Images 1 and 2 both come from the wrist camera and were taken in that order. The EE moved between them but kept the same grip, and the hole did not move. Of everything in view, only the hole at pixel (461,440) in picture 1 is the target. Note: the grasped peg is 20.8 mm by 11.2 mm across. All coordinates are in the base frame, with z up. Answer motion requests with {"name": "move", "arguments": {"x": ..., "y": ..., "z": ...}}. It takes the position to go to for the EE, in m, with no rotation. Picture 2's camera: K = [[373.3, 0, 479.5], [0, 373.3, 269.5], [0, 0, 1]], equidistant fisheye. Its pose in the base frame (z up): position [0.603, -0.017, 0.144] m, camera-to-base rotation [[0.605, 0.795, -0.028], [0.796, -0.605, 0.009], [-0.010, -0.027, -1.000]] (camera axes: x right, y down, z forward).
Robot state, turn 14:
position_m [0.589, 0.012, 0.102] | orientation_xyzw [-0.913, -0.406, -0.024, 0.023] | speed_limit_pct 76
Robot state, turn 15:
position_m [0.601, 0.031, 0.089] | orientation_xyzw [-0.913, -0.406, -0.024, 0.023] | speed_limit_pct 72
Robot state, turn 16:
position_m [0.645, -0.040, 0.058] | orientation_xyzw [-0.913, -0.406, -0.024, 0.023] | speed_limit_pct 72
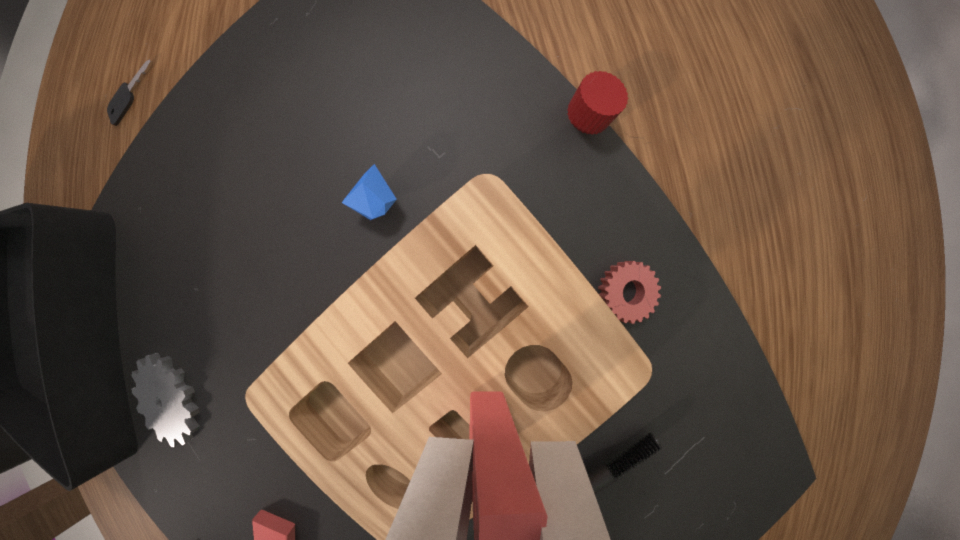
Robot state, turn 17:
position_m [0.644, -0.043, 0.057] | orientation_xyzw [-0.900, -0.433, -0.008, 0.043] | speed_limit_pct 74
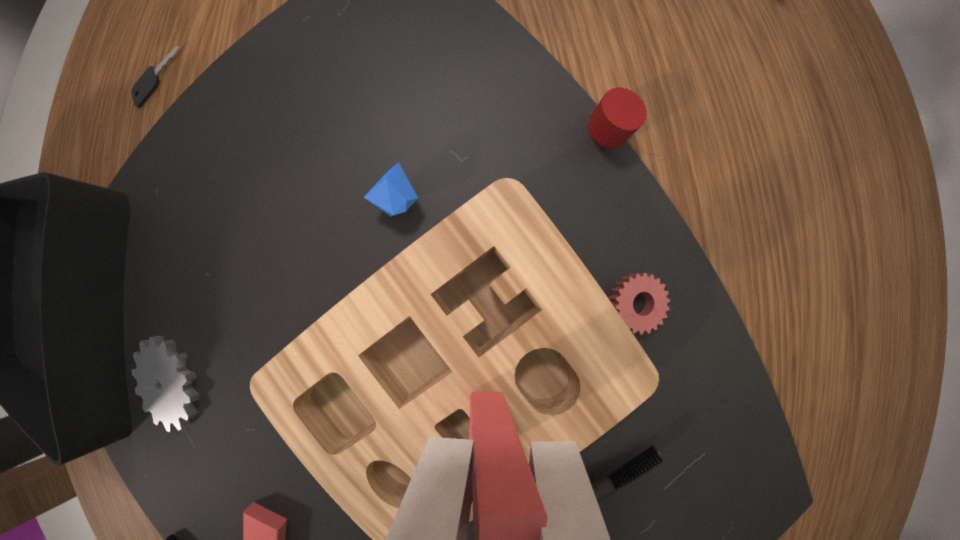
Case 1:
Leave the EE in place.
{"name": "move", "arguments": {"x": 0.644, "y": -0.043, "z": 0.057}}
